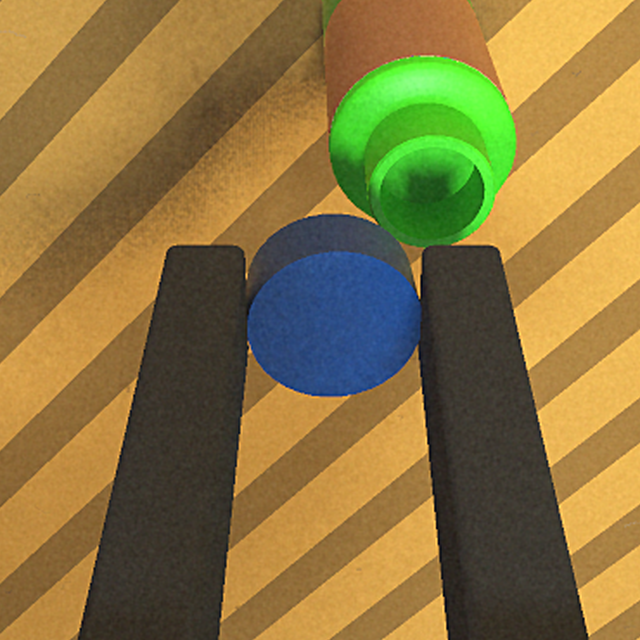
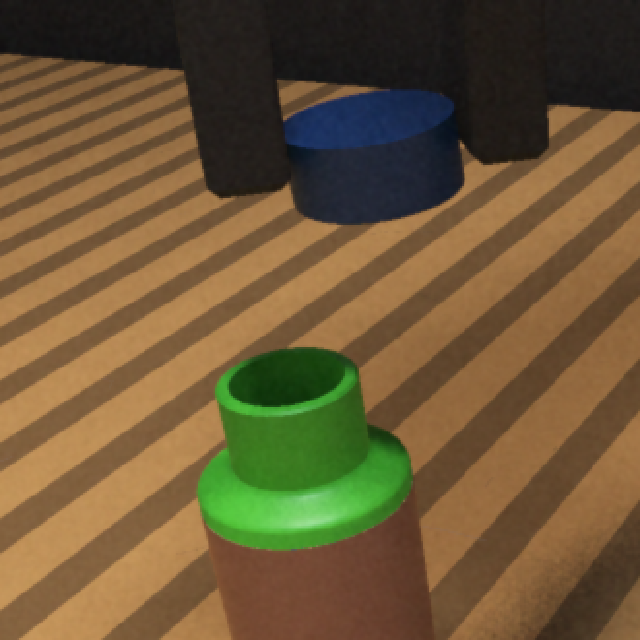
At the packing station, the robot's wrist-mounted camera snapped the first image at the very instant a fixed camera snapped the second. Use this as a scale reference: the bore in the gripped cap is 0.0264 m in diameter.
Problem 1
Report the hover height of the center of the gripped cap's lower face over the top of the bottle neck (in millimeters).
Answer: 31.1 mm

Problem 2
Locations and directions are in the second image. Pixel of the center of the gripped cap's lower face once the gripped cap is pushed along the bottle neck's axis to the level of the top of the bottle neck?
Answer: (401, 355)

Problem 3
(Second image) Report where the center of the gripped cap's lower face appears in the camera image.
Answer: (380, 191)

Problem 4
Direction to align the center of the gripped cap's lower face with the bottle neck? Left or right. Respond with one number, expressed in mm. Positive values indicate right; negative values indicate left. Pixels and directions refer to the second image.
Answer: -20.7

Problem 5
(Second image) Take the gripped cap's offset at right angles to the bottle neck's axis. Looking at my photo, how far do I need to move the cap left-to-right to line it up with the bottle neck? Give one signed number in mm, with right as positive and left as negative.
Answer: -20.7 mm

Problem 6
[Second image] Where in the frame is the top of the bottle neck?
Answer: (286, 378)

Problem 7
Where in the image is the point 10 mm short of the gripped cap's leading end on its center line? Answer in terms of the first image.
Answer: (334, 317)

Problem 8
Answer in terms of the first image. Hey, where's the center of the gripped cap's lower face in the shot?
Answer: (329, 285)

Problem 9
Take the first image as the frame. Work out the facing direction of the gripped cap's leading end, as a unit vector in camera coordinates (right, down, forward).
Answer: [-0.08, -0.47, 0.88]

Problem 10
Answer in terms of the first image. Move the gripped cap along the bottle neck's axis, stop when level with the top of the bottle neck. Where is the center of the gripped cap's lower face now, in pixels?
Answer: (325, 198)

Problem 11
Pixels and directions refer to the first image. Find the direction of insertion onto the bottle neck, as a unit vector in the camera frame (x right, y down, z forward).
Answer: [-0.02, -0.47, 0.88]

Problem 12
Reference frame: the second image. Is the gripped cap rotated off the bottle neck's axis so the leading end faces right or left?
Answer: right

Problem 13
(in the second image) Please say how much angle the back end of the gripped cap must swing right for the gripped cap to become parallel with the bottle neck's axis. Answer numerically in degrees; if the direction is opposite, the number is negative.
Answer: +3

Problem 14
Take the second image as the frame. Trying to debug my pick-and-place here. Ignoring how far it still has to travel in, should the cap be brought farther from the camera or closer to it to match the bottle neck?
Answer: Closer

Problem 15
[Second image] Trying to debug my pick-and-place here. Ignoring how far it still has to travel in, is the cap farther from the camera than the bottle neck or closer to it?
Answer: Farther

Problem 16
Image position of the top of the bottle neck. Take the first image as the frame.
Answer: (432, 194)

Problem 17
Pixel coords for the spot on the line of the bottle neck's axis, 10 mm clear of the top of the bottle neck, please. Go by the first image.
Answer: (437, 219)

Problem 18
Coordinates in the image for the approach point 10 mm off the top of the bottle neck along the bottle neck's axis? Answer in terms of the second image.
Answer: (277, 327)

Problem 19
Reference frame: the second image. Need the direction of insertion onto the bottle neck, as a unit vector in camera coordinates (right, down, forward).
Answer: [0.05, 0.85, 0.53]
